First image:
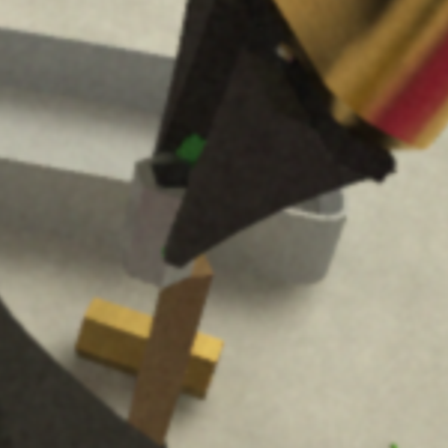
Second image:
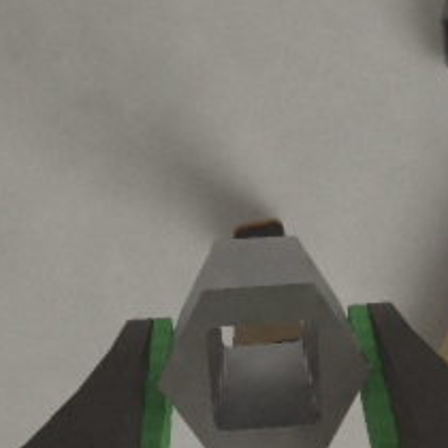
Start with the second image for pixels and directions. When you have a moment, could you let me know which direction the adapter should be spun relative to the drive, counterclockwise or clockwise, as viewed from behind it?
Counterclockwise
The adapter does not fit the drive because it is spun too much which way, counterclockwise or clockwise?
clockwise
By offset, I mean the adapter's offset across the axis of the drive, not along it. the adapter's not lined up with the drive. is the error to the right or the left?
to the left
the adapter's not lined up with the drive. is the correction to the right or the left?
to the right
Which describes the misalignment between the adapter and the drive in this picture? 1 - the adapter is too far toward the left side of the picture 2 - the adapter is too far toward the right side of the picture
1
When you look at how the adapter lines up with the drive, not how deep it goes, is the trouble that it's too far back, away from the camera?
No
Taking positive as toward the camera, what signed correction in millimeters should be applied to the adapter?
-10.0 mm
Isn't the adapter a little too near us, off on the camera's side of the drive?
Yes
